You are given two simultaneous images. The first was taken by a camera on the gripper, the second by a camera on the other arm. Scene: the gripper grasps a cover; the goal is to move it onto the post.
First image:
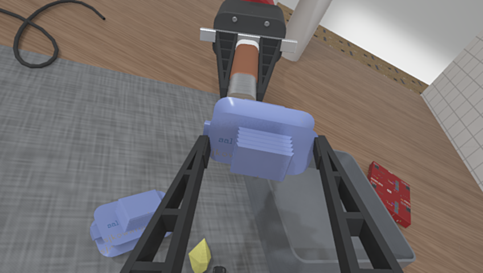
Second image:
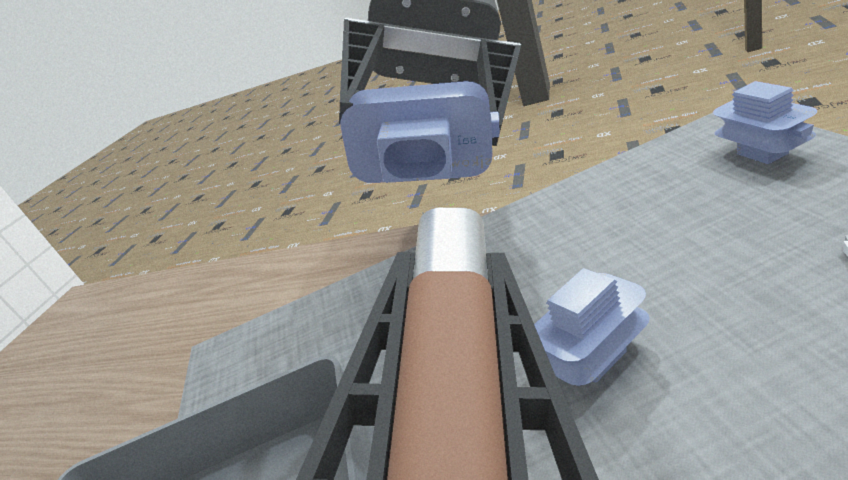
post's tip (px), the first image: [240, 101]
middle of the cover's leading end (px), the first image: [261, 114]
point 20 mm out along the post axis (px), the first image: [239, 117]
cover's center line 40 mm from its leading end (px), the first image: [261, 157]
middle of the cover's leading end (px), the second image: [414, 159]
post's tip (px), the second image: [451, 226]
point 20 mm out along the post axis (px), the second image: [451, 194]
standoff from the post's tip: 29 mm
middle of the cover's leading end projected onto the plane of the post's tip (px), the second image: [408, 200]
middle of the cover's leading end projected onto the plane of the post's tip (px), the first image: [261, 92]
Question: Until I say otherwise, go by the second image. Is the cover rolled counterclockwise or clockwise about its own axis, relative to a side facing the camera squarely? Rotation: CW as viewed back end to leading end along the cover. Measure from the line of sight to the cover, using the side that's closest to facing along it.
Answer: clockwise
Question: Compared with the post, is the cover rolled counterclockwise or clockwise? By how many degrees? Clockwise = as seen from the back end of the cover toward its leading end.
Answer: clockwise, 4 deg
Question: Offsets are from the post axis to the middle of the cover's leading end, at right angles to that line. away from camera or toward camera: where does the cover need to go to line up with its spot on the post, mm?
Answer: away from camera, 8 mm
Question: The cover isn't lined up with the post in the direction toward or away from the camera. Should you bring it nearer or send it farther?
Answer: Farther
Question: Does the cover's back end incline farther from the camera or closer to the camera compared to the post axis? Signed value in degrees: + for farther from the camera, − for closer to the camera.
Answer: 0
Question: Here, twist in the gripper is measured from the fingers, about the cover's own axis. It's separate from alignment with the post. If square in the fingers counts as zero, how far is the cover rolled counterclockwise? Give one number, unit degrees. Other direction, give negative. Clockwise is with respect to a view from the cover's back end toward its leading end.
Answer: -13
